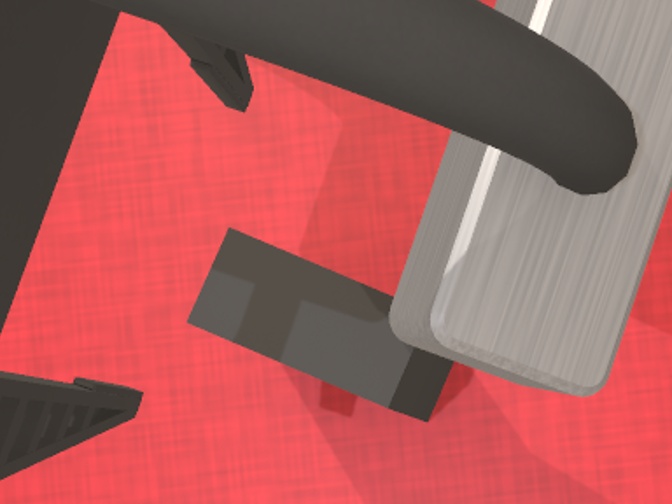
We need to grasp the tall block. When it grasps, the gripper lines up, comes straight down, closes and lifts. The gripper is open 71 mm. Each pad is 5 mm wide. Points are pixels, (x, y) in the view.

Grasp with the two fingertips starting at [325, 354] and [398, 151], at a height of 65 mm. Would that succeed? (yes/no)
no
